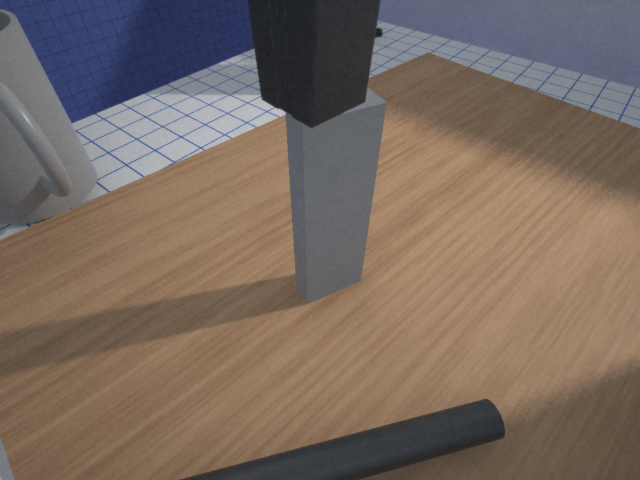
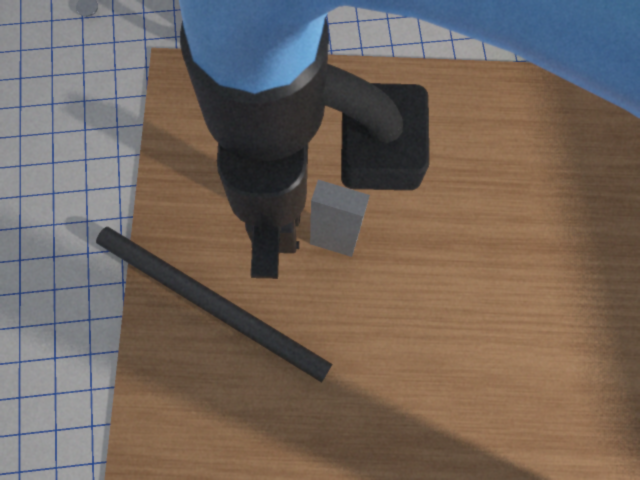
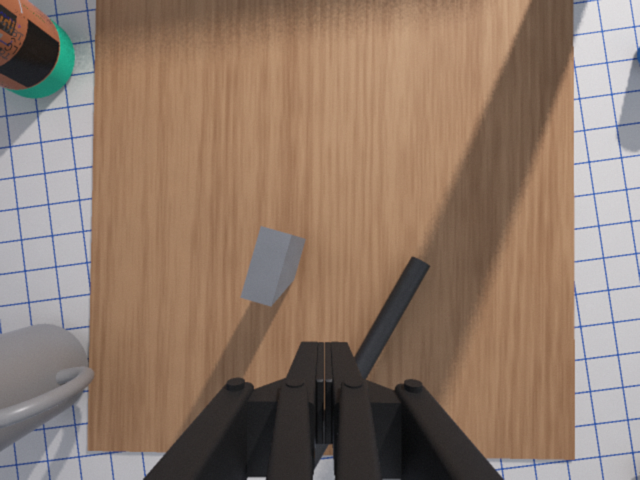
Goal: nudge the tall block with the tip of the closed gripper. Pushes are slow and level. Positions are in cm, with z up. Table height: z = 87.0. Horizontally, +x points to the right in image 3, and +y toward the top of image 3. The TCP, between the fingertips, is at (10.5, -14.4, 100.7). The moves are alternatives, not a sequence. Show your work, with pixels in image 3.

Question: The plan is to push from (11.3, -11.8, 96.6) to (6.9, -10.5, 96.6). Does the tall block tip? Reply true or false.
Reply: Center of mass: (282, 260)
Path: (339, 284) to (256, 260)
The push is 9.6 cm up, and the edge of the base is 0.8 cm past the center of mass.
Tipping takes table friction over about 0.1, and most tables have more.
Answer: true

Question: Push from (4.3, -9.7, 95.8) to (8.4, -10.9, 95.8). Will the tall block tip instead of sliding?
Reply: Center of mass: (282, 260)
Path: (212, 245) to (286, 266)
The push is 8.8 cm up, and the edge of the base is 0.8 cm past the center of mass.
Tipping takes table friction over about 0.1, and most tables have more.
Answer: Yes
